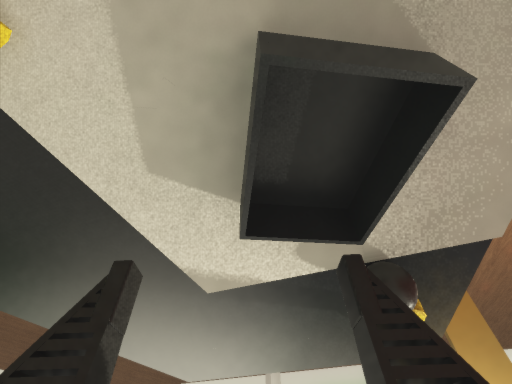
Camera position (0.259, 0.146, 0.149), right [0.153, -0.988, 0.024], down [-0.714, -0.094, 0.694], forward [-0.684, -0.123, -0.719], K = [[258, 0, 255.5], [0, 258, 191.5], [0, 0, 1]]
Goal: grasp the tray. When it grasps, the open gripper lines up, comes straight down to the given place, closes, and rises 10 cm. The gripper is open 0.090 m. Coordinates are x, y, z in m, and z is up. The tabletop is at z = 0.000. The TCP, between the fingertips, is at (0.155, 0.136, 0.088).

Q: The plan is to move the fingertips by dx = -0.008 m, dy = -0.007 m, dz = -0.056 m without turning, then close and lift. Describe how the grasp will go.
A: It's held firmly, and lifts cleanly.

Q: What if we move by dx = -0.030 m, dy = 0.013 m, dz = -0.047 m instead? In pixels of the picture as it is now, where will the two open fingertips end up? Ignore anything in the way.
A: (146, 225) and (284, 222)

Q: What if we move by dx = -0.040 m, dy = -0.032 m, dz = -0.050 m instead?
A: (216, 235) and (342, 231)

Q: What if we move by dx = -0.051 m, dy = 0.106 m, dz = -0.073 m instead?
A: (29, 205) and (151, 202)
